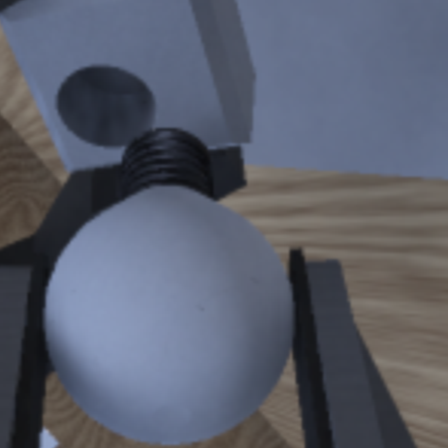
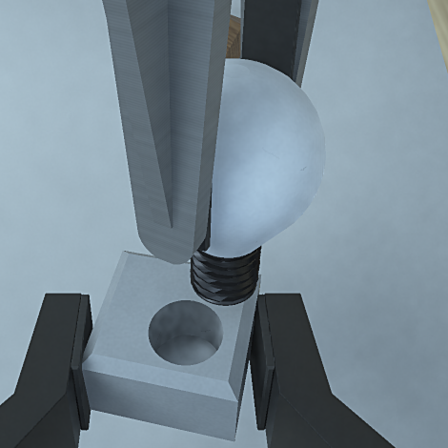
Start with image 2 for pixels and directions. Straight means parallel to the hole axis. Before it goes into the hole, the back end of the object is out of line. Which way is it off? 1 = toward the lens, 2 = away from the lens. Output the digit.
2
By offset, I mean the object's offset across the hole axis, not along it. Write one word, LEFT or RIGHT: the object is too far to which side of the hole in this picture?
RIGHT
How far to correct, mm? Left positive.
7.8 mm
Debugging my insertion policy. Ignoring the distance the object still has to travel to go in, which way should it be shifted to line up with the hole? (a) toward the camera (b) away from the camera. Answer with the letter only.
a
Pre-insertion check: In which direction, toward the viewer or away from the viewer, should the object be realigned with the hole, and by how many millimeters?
Toward the viewer, 7.1 mm
